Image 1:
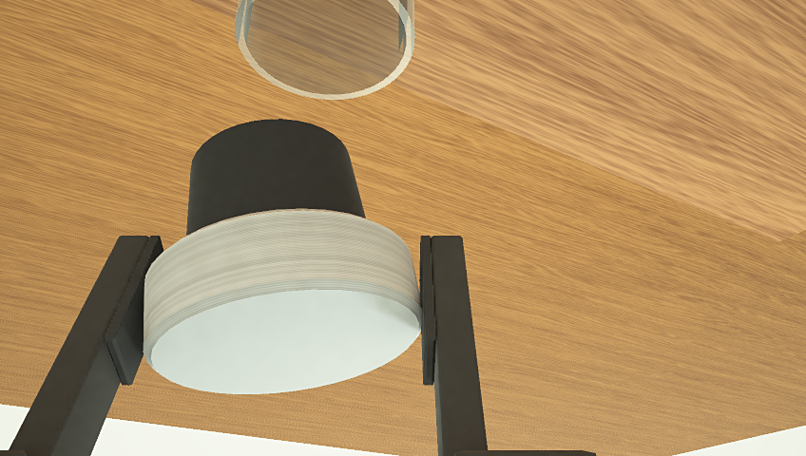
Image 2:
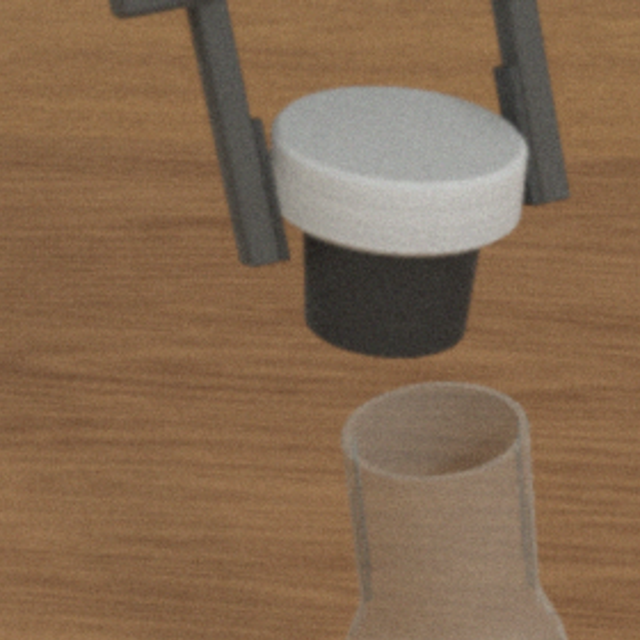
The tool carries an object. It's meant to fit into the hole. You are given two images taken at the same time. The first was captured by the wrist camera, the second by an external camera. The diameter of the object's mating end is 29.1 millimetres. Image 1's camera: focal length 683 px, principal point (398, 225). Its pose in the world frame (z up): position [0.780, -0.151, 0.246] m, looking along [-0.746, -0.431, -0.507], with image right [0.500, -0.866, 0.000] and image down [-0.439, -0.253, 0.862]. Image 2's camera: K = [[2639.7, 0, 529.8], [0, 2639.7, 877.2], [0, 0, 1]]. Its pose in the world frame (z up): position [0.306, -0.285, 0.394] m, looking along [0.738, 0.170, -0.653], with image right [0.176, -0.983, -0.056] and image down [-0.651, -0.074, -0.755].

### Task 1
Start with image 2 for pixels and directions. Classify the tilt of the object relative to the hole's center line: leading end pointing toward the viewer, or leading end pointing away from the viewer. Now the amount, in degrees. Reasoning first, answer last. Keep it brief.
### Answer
If it were straight, the object would be seen about 61° from end-on
It's seen about 65° from end-on
Its rear end leans 65 - 61 = 4° away from the viewer, so its leading end points toward the viewer
Answer: 4° toward
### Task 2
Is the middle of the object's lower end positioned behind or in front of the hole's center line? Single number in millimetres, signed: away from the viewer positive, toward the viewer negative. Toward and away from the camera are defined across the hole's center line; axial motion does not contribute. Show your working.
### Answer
Image 2: leading end at (385, 322), hole at (434, 430)
Image 1: leading end at (272, 170), hole at (325, 40)
Let g be the gap along the axis, d the offset away from image 2's camera, and s the offset to the right in image 2
s ≈ -6.6 mm
In image 2 it looks 18.4 mm out along the axis: 0.86 g + 0.52 d = 18.4
In image 1 it looks 22.4 mm out along the axis: 0.7 g - 0.71 d + 0.08 s = 22.4
Solving: g = 25.6 mm, d = -7.0 mm
Answer: -7.0
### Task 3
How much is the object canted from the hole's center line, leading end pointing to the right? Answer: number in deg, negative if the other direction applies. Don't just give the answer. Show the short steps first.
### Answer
Leading end at (385, 322)
30 mm back along its center line: (399, 149)
If it were straight, that would be at (367, 153)
The difference has a component of 31.3 px to the right
At about 6.28 px/mm, that's 31.3 / 6.28 = 5.0 mm
Its rear end leans asin(5.0 / 30) = 10° that way, so its leading end points to the left
Answer: -10
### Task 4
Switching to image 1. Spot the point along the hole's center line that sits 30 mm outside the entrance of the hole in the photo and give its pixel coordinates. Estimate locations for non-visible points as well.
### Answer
(315, 174)
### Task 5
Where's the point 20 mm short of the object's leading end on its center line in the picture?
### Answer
(282, 273)
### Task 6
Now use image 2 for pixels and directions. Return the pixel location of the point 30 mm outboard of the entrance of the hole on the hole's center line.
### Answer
(420, 275)
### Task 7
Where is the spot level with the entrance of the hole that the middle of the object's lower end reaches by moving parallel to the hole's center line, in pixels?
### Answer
(398, 454)
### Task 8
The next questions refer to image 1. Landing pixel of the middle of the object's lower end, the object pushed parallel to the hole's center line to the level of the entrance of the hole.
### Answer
(285, 59)
